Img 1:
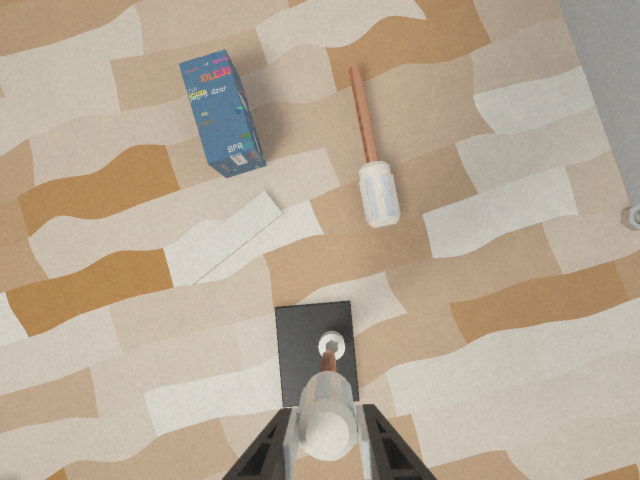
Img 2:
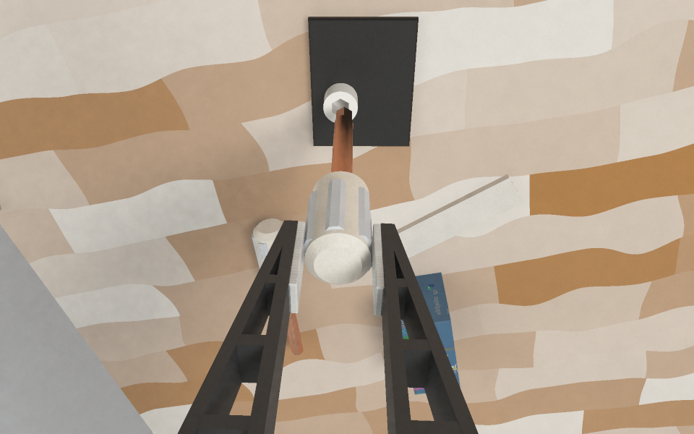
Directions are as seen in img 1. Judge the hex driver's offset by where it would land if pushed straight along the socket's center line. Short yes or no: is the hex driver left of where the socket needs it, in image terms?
Yes

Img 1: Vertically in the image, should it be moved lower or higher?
Higher

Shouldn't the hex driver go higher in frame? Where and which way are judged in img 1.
Yes

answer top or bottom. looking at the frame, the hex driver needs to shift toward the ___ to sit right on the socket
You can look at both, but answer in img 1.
top
